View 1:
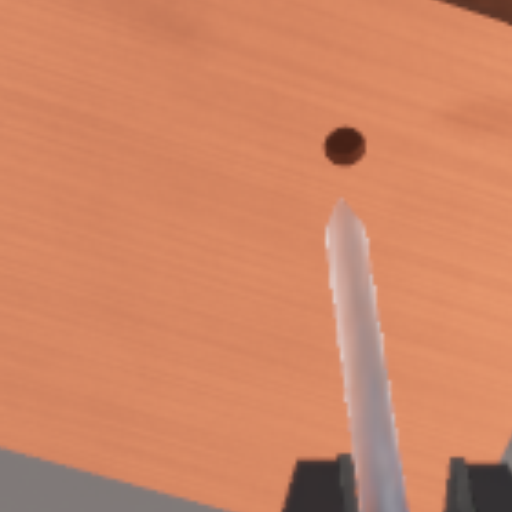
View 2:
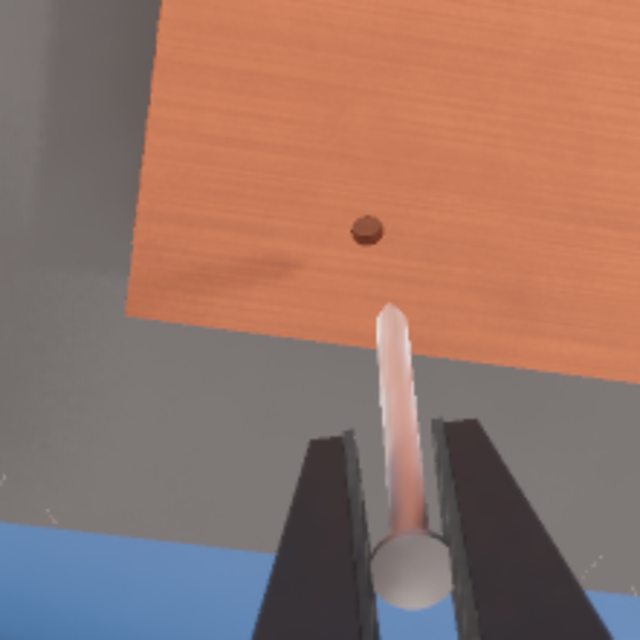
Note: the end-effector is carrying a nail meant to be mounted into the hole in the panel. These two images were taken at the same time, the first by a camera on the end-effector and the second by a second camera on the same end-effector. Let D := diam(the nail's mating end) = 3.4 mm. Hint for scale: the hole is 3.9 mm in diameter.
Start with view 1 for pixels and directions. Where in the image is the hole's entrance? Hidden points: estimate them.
[345, 146]
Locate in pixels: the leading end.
[340, 200]
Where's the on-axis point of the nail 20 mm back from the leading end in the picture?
[359, 336]
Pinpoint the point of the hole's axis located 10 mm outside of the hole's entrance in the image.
[351, 195]
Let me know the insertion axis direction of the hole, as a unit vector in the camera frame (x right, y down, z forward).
[-0.02, -0.61, 0.79]
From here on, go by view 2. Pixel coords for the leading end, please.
[389, 304]
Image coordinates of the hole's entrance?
[367, 231]
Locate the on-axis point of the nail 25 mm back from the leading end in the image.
[398, 407]
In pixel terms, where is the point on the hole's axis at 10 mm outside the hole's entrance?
[372, 271]
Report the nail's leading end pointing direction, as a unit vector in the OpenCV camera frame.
[0.02, -0.54, 0.84]
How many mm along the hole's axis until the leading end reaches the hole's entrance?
15 mm
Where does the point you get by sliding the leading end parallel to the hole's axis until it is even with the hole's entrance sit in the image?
[380, 243]
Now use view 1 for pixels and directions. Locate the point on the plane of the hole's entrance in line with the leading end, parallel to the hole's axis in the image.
[331, 127]
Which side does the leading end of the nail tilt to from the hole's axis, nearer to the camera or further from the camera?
nearer
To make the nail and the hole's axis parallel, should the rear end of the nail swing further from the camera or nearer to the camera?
nearer
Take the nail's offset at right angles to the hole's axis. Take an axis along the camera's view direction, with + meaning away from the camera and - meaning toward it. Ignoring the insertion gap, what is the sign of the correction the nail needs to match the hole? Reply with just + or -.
+
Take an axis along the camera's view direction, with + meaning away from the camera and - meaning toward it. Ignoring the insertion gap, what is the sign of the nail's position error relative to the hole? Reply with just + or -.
-
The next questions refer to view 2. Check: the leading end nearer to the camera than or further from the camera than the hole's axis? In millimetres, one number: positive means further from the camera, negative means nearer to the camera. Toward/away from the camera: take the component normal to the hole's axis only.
2
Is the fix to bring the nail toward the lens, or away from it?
Toward the lens, 2 mm.
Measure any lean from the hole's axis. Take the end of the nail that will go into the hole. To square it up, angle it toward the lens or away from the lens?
Toward the lens
